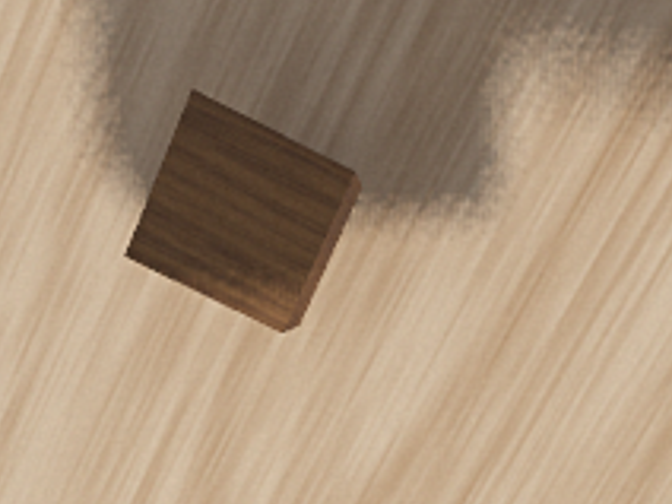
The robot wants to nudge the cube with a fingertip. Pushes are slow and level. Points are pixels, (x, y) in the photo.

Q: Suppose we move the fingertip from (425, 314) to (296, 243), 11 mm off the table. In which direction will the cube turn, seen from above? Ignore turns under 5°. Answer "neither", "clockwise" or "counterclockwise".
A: neither
